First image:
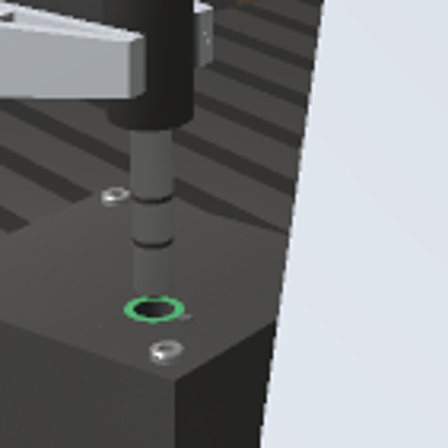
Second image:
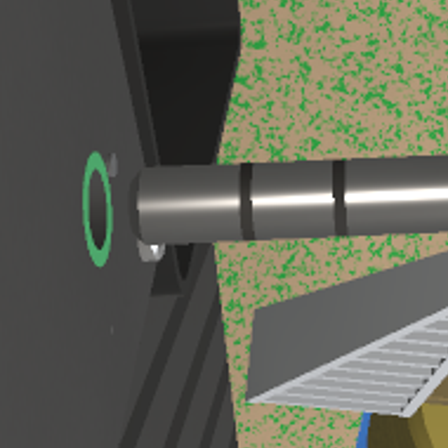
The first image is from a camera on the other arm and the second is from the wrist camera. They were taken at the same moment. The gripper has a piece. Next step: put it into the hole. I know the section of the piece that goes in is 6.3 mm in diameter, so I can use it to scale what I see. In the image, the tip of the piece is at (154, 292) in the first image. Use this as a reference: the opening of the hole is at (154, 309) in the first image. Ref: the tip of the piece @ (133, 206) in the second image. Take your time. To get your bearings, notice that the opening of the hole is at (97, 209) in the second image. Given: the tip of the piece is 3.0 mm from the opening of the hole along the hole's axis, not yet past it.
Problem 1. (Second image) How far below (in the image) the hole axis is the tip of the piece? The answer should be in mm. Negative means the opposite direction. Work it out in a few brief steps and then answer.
Tip at (133, 206), hole at (97, 209)
Gap along the axis ≈ 3.0 mm
Pushed straight in, it lands at (97, 209)
Its miss has a component of 0.2 px toward the top of the picture
Scale that way ≈ 12.28 px/mm
Offset = 0.2 / 12.28 = 0.0 mm
So: 0.0
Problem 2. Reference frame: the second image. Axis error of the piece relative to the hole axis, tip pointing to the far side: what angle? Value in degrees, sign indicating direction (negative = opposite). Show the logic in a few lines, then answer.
If it were straight, the piece would be seen about 77° from end-on
It's seen about 80° from end-on
Its tail end leans 80 - 77 = 3° to the far side, so its tip points to the near side
So: -3
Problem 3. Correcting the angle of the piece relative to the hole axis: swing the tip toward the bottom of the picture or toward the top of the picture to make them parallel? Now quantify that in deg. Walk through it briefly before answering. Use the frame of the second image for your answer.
Tip at (133, 206)
20 mm back along its center line: (377, 196)
If it were straight, that would be at (377, 190)
The difference has a component of 5.8 px toward the bottom of the picture
At about 12.32 px/mm, that's 5.8 / 12.32 = 0.5 mm
Its tail end leans asin(0.5 / 20) = 1° that way, so its tip points toward the top of the picture
So: Down, 1°
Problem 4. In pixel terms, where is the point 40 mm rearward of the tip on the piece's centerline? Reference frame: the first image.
(148, 51)
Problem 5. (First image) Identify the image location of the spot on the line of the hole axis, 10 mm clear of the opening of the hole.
(153, 250)
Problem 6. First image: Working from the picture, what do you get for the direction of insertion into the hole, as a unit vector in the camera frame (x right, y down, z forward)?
[0.00, 0.93, 0.38]
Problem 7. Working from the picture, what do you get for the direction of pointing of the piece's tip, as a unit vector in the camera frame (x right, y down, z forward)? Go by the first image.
[0.01, 0.91, 0.42]
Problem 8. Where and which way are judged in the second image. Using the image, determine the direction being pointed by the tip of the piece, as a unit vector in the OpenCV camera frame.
[-1.00, 0.04, -0.01]
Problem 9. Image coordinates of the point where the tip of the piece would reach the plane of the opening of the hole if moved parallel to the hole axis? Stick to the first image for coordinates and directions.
(154, 309)
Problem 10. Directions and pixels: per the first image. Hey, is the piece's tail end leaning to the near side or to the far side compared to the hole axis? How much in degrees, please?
Near side, 3°
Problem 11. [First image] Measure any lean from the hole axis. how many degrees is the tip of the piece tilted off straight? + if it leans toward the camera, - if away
-3°
